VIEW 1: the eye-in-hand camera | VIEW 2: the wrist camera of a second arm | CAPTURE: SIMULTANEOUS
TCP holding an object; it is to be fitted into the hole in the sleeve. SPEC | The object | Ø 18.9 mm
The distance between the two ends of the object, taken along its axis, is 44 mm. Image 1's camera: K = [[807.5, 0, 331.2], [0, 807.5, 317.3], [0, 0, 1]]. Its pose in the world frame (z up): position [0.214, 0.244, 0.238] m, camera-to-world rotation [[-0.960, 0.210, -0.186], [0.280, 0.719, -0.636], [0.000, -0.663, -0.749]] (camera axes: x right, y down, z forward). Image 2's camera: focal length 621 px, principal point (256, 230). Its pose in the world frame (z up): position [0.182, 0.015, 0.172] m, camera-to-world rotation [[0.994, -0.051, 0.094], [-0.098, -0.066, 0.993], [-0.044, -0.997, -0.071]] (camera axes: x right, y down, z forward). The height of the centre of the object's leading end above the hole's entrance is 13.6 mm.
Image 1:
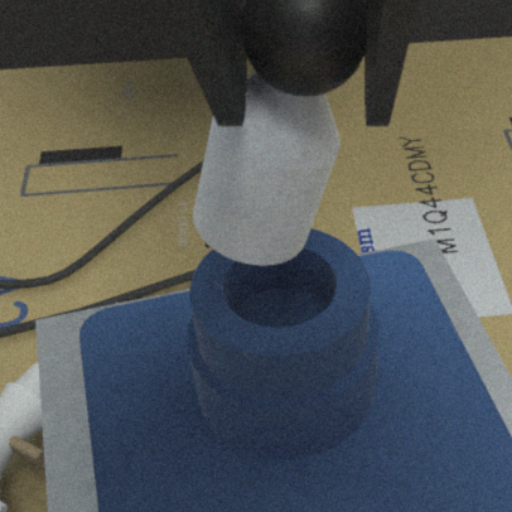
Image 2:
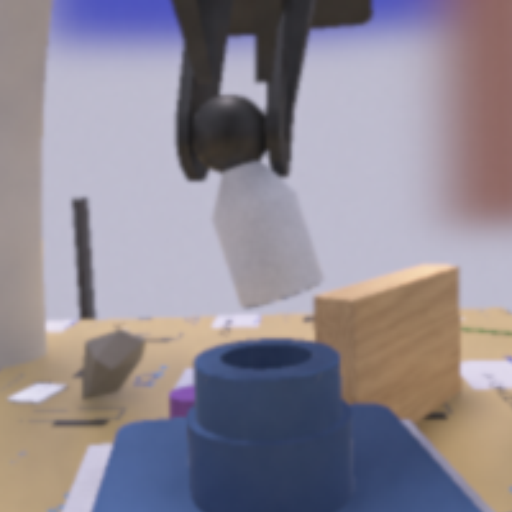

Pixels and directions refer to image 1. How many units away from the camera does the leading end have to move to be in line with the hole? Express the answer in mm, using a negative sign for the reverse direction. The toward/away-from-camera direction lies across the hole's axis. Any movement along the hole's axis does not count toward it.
-0.8

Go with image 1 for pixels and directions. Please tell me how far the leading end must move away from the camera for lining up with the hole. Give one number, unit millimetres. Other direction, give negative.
-0.8

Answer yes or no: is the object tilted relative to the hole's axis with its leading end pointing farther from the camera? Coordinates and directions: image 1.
yes

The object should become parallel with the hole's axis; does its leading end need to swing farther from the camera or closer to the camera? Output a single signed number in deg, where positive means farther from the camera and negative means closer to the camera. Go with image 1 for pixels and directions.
-2

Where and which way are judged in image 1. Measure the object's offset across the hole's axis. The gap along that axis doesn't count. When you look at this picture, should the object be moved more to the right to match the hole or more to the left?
right

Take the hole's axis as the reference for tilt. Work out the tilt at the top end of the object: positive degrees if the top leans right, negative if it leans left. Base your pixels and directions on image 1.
+16°

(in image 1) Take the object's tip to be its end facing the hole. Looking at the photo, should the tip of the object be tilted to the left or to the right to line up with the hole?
To the right.

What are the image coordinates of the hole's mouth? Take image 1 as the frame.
(280, 284)

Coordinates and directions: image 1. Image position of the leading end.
(250, 225)

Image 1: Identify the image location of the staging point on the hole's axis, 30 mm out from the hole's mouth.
(270, 143)

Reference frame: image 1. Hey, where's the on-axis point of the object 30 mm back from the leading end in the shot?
(294, 67)

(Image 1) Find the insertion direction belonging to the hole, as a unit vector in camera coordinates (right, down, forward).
[0.00, 0.66, 0.75]

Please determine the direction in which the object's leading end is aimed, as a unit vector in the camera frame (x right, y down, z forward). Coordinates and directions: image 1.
[-0.28, 0.64, 0.72]

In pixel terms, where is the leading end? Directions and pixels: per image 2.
(282, 293)

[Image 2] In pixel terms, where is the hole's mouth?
(266, 355)

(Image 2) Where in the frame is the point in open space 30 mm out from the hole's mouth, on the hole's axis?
(260, 217)

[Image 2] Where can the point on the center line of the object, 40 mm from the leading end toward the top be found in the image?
(224, 115)

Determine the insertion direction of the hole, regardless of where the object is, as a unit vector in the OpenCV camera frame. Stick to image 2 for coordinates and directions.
[0.04, 1.00, 0.07]

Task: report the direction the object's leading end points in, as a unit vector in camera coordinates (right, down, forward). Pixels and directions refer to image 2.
[0.31, 0.95, 0.02]

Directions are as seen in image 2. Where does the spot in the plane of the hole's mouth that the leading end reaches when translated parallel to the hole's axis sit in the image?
(285, 356)

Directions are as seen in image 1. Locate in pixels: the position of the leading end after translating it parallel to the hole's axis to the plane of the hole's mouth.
(256, 282)

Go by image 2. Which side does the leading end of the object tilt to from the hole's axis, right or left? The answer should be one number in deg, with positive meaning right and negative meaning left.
16

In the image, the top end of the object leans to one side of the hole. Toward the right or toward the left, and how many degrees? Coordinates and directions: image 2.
Toward the left, 16°
